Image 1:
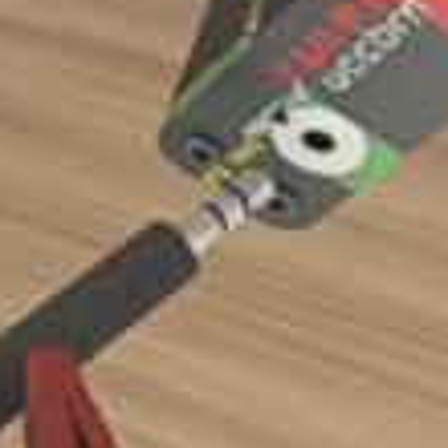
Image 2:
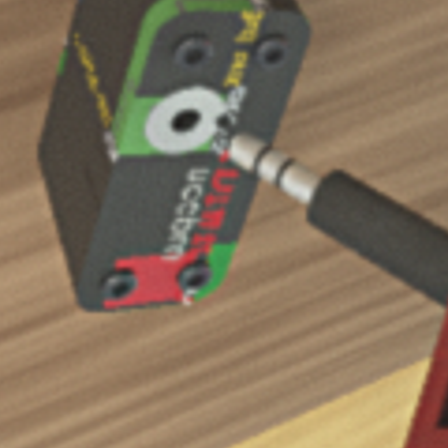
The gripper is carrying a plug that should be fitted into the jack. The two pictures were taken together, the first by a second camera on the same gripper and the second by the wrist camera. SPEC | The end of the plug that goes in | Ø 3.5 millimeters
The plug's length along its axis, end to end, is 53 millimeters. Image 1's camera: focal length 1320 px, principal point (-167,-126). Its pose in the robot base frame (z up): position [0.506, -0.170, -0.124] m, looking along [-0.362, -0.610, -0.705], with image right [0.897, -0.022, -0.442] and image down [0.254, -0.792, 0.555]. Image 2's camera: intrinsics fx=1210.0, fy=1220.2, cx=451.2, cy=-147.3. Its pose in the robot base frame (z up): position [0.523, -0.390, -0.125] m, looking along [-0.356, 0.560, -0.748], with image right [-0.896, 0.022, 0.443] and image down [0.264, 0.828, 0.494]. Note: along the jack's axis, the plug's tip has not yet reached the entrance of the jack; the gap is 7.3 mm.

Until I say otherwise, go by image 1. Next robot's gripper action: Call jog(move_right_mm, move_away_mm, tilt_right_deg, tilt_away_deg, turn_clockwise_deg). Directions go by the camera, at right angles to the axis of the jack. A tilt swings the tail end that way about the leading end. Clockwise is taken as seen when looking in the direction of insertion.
jog(4.3, -0.8, 27, -2, 0)

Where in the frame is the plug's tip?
(263,180)

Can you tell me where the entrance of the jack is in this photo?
(318,141)

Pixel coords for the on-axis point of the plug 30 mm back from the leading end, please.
(60,335)

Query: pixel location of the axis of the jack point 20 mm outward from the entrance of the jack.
(281,281)

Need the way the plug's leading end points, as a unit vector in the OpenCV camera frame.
[0.80, -0.40, 0.44]

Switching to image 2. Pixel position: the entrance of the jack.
(185,120)

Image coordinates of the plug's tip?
(237,144)

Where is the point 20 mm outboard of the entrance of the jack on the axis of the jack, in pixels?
(236,242)

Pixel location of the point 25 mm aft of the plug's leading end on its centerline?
(404,243)

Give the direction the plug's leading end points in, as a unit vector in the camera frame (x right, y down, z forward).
[-0.80, -0.29, 0.52]

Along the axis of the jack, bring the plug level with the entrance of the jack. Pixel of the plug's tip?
(218,103)

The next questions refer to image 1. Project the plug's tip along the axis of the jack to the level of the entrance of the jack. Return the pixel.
(277,133)

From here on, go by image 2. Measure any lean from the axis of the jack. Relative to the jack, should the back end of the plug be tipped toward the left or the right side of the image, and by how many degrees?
Toward the left side, 27 degrees

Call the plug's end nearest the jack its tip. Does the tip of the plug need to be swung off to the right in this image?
Yes.
